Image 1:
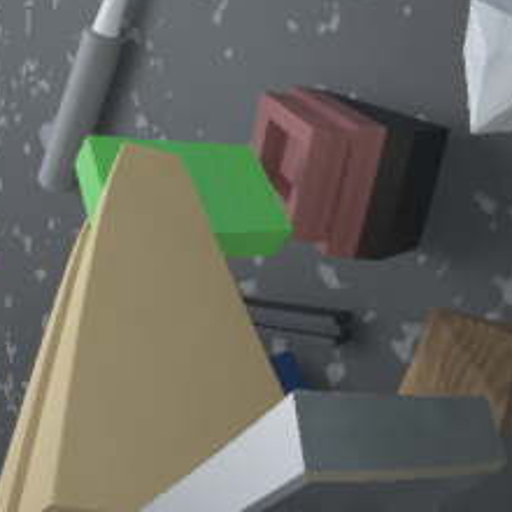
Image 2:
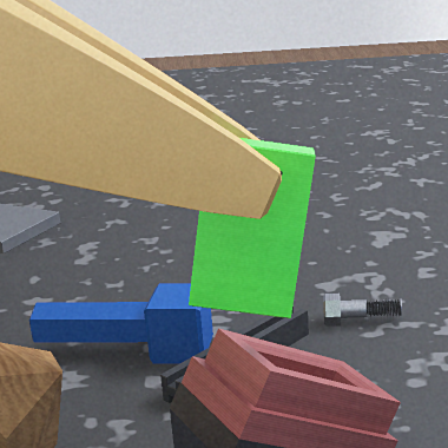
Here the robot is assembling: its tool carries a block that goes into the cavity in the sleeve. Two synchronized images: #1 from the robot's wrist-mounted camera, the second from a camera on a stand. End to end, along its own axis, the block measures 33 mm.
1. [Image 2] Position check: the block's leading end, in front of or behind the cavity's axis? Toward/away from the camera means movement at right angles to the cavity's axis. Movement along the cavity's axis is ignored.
in front

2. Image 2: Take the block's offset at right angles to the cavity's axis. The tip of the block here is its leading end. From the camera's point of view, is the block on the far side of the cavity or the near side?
The near side

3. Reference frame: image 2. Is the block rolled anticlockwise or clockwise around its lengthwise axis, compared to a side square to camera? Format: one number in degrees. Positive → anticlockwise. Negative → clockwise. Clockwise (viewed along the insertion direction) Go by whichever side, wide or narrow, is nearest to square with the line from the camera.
1

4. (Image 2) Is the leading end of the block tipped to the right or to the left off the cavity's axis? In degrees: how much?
14° right

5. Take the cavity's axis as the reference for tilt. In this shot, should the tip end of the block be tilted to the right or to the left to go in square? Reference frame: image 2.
It should be tilted to the left.

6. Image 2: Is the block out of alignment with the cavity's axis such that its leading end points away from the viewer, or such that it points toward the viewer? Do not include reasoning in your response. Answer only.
away

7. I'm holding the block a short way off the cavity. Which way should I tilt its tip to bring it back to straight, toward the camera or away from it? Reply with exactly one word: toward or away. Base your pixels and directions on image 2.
toward

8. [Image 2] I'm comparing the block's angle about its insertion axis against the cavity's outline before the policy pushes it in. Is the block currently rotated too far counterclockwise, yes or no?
No.

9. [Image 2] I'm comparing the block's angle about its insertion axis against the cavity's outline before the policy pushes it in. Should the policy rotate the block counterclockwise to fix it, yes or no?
Yes.
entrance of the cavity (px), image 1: (273, 158)
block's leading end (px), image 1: (263, 198)
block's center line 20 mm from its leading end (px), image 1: (163, 198)
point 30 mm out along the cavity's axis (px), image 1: (131, 140)
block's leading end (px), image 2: (240, 306)
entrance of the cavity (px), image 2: (310, 365)
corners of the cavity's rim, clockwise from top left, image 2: (249, 342), (339, 365), (369, 388), (278, 365)
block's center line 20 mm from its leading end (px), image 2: (253, 208)
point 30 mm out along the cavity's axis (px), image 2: (367, 234)
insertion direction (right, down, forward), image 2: [-0.39, 0.91, 0.15]
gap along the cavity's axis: 8 mm
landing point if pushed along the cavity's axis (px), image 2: (225, 341)
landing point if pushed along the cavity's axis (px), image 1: (302, 202)

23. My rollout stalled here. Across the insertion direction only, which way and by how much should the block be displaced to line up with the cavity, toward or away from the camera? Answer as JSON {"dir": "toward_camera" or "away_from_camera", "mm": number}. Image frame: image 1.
{"dir": "away_from_camera", "mm": 19}

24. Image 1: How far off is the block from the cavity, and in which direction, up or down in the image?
8 mm down

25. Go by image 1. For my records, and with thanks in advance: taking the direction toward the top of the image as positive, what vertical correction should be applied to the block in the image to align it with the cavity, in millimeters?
+8 mm

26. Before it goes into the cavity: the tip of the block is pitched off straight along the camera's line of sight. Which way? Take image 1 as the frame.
Away from the lens

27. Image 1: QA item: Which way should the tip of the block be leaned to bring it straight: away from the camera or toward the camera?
The tip should be leaned 17° toward the camera.
